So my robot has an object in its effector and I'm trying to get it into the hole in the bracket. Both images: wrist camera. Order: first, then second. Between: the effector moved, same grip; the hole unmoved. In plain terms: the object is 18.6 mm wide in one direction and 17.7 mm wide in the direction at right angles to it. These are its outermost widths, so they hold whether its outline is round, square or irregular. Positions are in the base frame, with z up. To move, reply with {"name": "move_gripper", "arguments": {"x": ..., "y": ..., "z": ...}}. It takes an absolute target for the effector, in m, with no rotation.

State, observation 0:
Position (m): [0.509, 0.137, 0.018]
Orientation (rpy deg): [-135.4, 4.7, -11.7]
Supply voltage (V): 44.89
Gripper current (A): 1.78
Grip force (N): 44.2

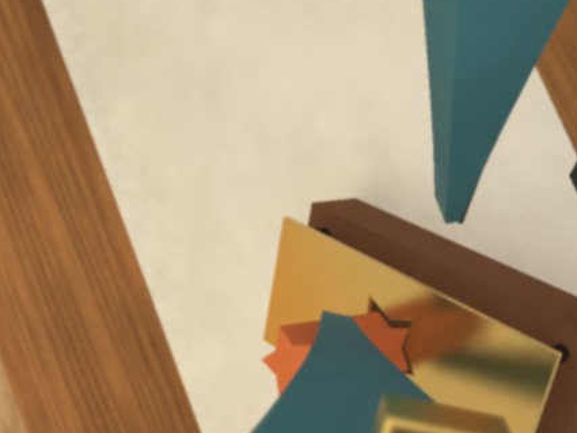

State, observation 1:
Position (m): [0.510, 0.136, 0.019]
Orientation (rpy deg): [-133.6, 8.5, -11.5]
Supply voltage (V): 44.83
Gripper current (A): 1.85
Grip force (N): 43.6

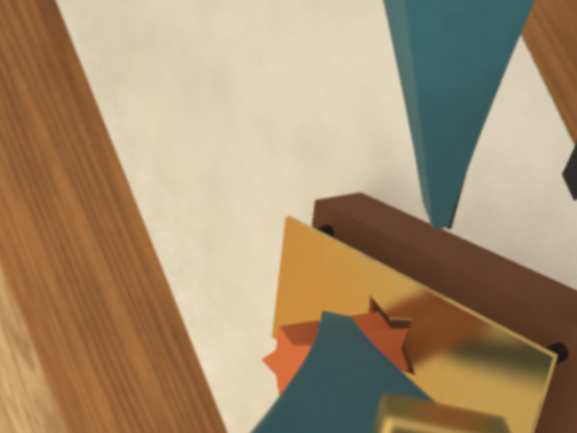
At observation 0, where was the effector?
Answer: [0.509, 0.137, 0.018]
